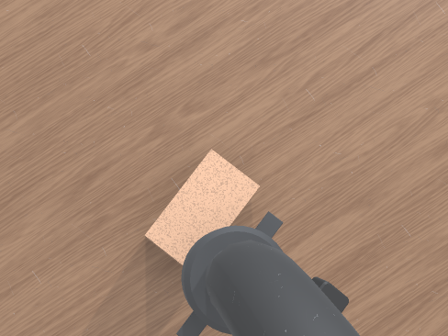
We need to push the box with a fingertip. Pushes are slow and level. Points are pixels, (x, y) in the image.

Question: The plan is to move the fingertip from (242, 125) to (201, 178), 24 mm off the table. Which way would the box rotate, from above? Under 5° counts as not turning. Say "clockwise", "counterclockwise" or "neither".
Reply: counterclockwise
